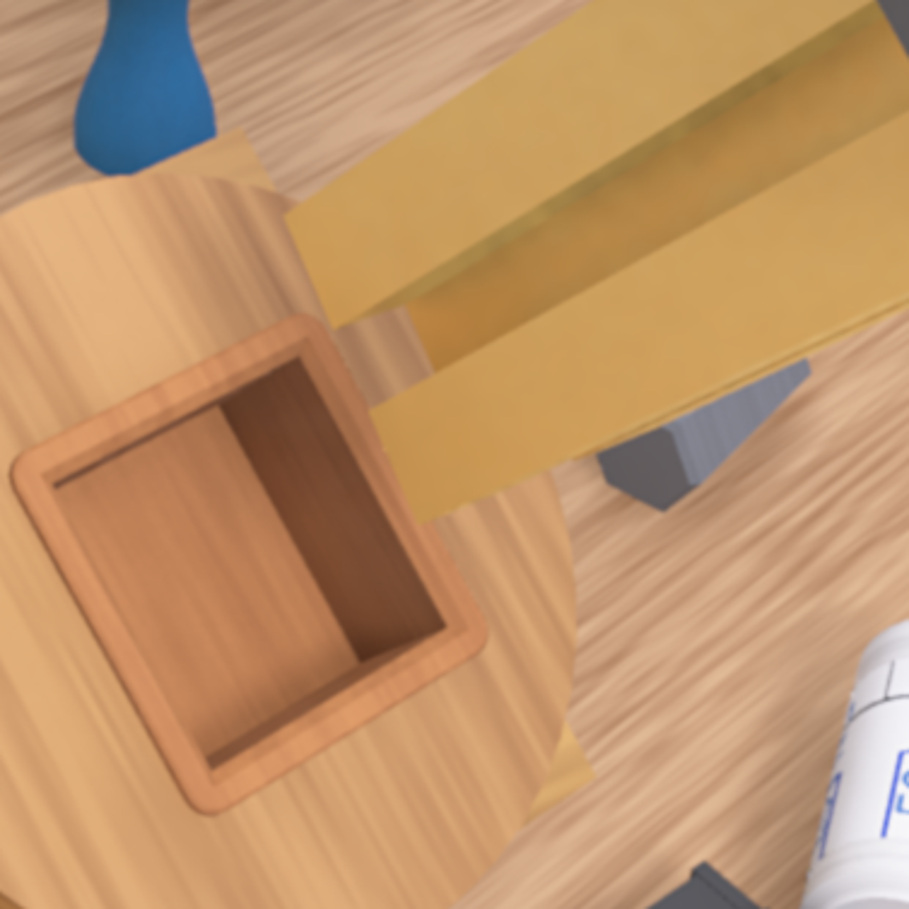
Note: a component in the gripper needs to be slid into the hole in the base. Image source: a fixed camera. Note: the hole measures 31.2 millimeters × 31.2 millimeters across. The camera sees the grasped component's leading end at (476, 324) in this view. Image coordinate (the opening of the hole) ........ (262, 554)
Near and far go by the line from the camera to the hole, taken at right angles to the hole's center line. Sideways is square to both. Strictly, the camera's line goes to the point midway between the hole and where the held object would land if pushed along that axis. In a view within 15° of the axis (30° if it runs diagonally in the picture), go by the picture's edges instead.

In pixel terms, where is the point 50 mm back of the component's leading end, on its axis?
(821, 128)
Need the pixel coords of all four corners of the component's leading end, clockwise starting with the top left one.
(283, 215), (531, 136), (658, 426), (418, 526)
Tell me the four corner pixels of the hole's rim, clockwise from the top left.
(57, 480), (304, 351), (454, 624), (217, 769)
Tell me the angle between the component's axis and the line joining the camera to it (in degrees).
38°
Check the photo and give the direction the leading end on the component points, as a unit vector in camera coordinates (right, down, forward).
[-0.53, 0.25, 0.81]
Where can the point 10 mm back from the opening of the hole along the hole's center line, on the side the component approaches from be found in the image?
(309, 530)
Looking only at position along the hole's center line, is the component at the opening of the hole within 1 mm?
No
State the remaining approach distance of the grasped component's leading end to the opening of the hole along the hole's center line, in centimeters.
2.97 cm
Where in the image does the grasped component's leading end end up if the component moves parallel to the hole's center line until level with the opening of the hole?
(325, 411)
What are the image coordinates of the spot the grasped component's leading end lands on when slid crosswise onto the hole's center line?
(412, 479)
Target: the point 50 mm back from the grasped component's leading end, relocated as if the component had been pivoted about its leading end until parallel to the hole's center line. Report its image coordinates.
(806, 135)
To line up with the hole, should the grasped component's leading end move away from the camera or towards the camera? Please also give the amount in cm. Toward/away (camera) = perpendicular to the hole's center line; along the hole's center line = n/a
Towards, 1.43 cm
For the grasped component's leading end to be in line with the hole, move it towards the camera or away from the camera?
Towards
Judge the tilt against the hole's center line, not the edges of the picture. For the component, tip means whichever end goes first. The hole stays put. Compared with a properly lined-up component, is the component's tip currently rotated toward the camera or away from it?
The tip is rotated 2° toward the camera.
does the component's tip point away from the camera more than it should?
no
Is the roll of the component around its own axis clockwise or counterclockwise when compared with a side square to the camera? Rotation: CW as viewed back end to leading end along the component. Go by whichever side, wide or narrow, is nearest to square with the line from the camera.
Clockwise
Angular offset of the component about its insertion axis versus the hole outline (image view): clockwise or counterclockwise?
clockwise
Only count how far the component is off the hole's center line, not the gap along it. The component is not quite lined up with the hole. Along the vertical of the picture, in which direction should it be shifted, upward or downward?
Downward
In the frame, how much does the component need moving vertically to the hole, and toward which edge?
9.5 mm, toward the bottom edge
